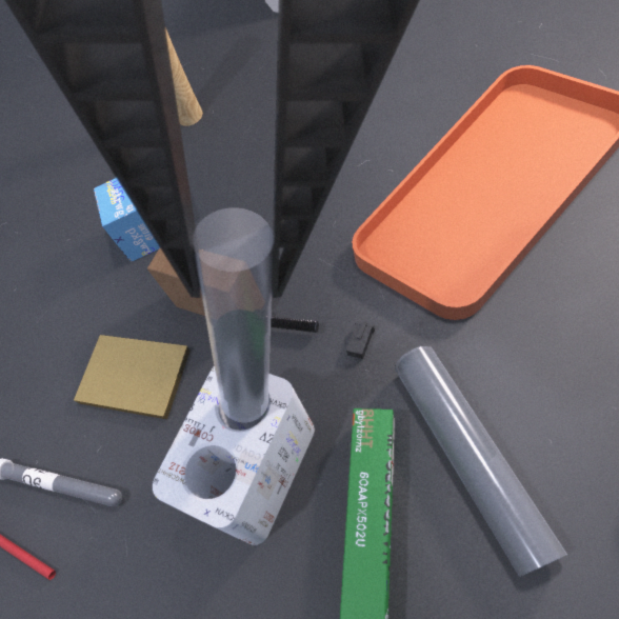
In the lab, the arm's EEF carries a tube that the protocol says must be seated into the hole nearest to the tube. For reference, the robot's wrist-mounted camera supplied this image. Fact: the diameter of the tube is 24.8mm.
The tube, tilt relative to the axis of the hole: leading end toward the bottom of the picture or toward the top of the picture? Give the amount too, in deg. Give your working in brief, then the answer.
Leading end at (244, 400)
50 mm back along its center line: (241, 356)
If it were straight, that would be at (211, 359)
The difference has a component of 1.2 px toward the top of the picture
At about 2.04 px/mm, that's 1.2 / 2.04 = 0.6 mm
Its back end leans asin(0.6 / 50) = 1° that way, so its leading end points toward the bottom of the picture
So: 1° down
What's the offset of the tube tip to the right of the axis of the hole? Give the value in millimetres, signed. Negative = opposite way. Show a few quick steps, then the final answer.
Leading end at (244, 400), hole at (242, 404)
Gap along the axis ≈ 4.2 mm
Pushed straight in, it lands at (246, 403)
Its miss has a component of 4.5 px to the right
Scale that way ≈ 1.82 px/mm
Offset = 4.5 / 1.82 = 2.5 mm
So: 2.5
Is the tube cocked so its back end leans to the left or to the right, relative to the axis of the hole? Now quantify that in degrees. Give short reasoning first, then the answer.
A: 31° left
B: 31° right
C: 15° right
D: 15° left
Leading end at (244, 400)
50 mm back along its center line: (241, 356)
If it were straight, that would be at (211, 359)
The difference has a component of 28.8 px to the right
At about 2.18 px/mm, that's 28.8 / 2.18 = 13.2 mm
Its back end leans asin(13.2 / 50) = 15° that way, so its leading end points to the left
So: C
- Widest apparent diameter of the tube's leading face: 43 px
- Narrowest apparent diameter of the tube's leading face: 39 px
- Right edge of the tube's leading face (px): (265, 401)
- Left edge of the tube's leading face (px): (223, 400)
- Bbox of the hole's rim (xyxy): [217, 380, 267, 429]
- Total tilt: 15°
